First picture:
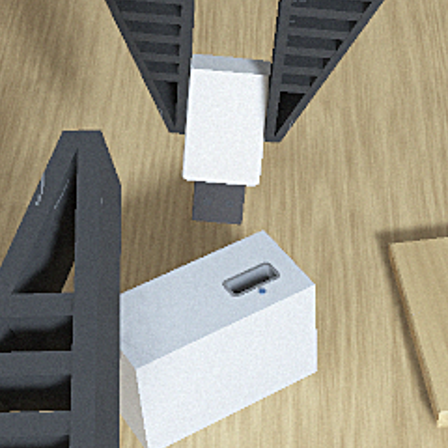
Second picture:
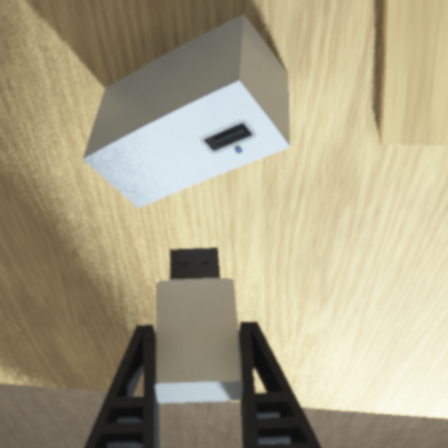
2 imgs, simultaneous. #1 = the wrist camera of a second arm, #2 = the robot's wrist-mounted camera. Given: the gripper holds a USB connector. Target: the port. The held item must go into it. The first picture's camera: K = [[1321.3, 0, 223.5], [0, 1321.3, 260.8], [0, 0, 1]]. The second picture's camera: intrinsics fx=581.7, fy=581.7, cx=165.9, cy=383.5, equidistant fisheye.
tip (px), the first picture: (217, 218)
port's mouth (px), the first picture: (251, 279)
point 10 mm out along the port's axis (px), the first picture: (249, 251)
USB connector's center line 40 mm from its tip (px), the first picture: (230, 66)
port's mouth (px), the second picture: (227, 137)
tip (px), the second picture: (194, 253)
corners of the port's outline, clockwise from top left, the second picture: (202, 139), (243, 122), (253, 135), (213, 151)
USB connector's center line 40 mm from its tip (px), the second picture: (199, 389)
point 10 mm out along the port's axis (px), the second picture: (225, 162)
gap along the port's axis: 31.6 mm
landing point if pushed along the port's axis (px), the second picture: (204, 164)
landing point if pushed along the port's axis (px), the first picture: (225, 310)
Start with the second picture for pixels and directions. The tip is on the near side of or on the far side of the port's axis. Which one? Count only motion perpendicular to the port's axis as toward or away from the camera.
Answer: far side
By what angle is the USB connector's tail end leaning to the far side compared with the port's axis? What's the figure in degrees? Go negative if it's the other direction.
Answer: -10.0
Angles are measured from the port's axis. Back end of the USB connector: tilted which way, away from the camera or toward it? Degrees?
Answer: Toward the camera, 10.0°
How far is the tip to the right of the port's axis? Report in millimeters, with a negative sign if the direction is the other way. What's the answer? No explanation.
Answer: -5.4
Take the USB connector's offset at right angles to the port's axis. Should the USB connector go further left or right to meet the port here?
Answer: right
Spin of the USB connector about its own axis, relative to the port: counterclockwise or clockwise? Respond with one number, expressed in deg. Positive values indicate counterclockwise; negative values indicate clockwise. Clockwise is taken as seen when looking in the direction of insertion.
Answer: -33.3
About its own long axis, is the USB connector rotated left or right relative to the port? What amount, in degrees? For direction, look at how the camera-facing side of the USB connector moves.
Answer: right, 33.3 degrees
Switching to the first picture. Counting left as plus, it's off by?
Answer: 7.3 mm
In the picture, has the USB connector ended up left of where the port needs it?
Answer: Yes
